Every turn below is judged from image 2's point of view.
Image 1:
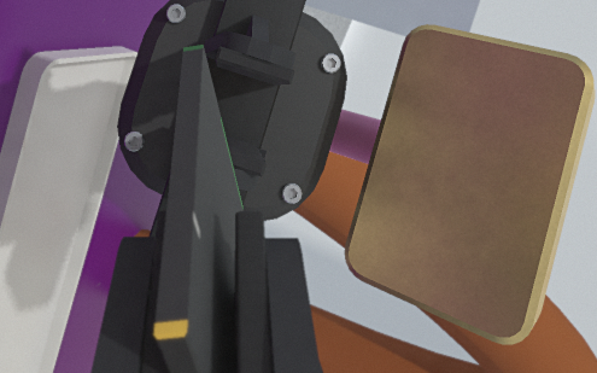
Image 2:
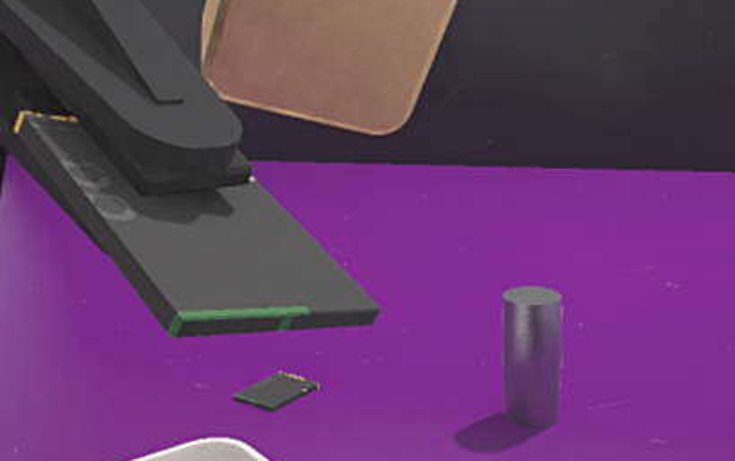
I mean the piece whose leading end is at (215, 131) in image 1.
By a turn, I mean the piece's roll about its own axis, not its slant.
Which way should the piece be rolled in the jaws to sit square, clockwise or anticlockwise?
Anticlockwise
